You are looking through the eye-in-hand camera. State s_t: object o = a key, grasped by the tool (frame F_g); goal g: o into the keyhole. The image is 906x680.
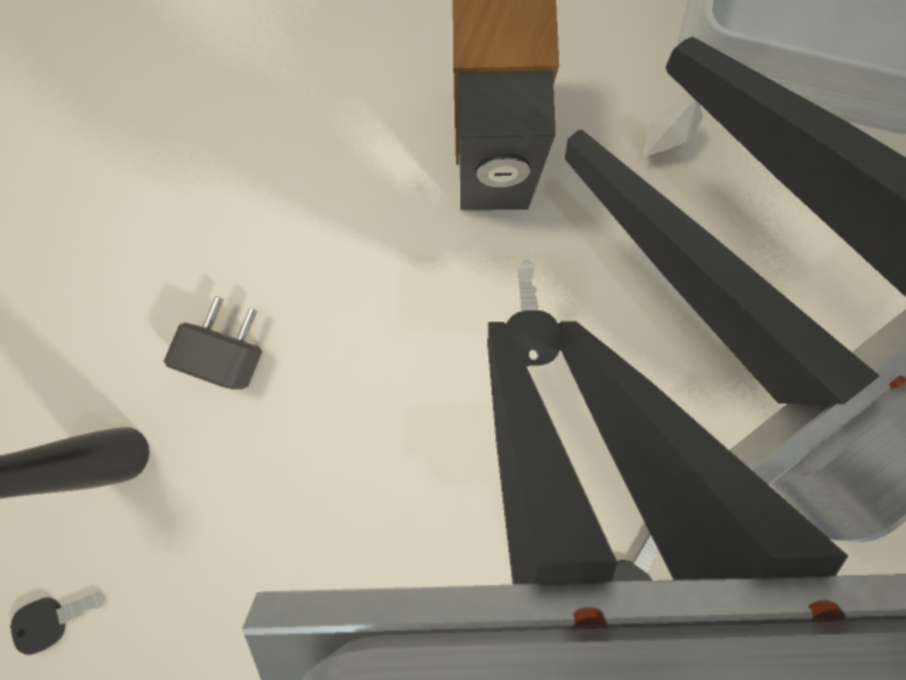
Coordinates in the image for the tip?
(526, 259)
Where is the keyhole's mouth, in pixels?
(503, 174)
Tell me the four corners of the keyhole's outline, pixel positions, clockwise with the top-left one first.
(494, 172), (512, 172), (511, 175), (494, 176)
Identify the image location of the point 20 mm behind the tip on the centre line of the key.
(529, 306)
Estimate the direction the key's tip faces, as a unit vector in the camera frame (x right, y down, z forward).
[-0.05, -0.99, 0.13]
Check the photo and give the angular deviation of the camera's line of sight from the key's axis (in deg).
72
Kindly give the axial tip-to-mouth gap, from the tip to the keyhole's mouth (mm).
39.7
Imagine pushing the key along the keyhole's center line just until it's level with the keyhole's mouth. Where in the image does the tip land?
(523, 172)
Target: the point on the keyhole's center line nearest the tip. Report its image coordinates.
(505, 261)
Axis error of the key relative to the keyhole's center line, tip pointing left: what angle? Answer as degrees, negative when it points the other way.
+2
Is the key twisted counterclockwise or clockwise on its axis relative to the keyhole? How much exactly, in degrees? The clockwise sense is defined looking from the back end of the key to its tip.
Hard to tell from this view: somewhere between 14 deg clockwise and 24 deg counterclockwise. A closer look or another angle would help.
